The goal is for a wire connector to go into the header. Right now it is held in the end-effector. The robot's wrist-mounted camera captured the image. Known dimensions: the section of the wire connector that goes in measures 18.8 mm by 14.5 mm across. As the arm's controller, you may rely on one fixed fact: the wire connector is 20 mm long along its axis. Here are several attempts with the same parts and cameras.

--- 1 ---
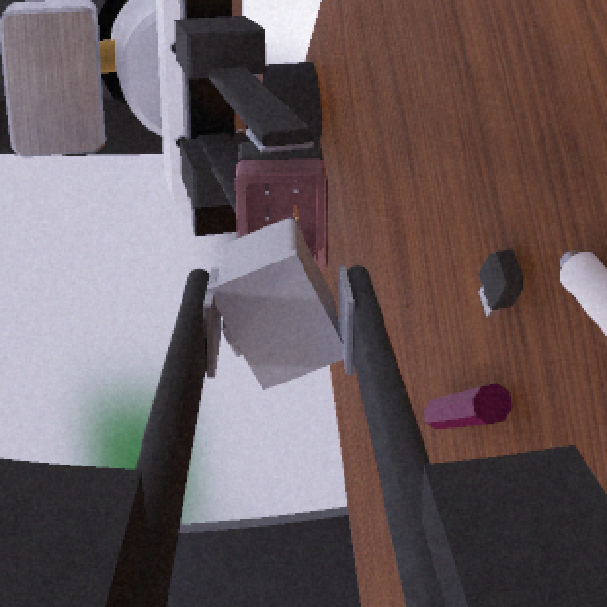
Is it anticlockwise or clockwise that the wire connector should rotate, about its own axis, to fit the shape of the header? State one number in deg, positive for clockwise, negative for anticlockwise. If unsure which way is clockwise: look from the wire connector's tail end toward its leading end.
24

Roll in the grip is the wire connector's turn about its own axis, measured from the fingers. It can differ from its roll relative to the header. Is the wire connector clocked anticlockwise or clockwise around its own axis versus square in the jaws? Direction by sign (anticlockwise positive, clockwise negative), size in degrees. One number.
24

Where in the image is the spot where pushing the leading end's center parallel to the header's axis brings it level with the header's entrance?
(276, 214)

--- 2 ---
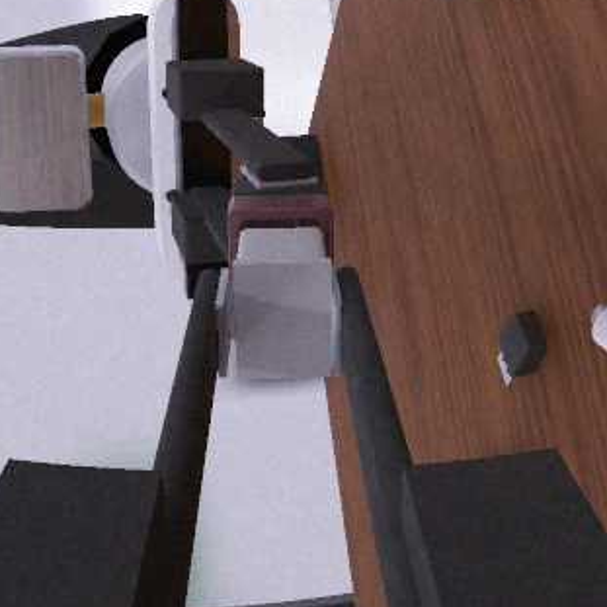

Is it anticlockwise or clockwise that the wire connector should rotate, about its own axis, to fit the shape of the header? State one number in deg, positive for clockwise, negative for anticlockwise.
0

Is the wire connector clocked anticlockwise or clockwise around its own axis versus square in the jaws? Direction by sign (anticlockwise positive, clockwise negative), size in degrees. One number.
0

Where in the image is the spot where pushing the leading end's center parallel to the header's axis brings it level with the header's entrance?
(281, 268)
